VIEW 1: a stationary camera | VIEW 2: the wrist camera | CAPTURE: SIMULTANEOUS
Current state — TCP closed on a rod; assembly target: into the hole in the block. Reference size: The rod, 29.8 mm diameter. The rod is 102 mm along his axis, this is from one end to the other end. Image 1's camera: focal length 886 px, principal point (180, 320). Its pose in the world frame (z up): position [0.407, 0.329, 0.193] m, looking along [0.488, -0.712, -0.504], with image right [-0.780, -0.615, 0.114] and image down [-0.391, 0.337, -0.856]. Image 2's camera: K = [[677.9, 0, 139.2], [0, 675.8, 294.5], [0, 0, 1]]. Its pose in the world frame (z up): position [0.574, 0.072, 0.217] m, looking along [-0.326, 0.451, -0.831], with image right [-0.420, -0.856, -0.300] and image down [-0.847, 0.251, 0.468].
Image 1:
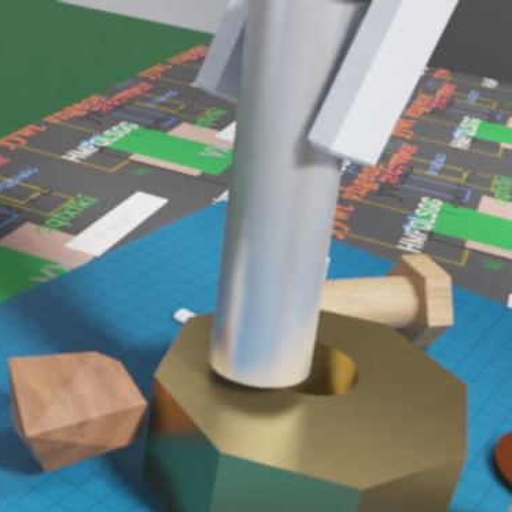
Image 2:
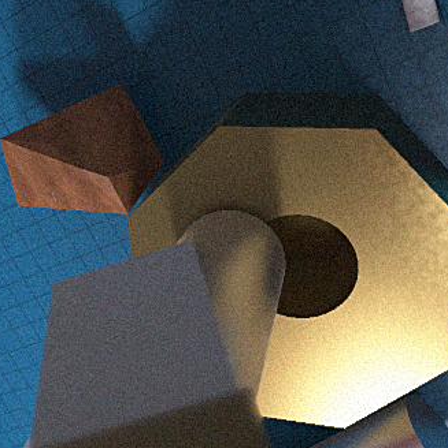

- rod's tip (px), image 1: (259, 363)
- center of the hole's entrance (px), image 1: (308, 366)
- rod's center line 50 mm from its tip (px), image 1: (281, 200)
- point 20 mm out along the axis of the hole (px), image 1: (321, 310)
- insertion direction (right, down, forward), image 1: [-0.11, 0.86, 0.50]
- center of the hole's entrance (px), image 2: (298, 268)
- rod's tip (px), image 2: (229, 263)
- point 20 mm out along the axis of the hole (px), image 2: (289, 303)
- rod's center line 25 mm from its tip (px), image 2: (214, 296)
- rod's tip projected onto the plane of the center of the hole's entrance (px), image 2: (232, 257)
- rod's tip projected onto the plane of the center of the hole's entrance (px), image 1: (257, 374)
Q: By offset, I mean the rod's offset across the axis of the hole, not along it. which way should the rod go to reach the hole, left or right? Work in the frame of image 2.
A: right
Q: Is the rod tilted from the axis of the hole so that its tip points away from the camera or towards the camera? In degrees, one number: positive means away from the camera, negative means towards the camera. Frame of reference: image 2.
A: 8
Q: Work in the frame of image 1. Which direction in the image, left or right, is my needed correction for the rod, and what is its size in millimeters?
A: Right, 14.5 mm
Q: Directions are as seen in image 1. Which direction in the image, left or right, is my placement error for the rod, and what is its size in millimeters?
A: Left, 14.5 mm
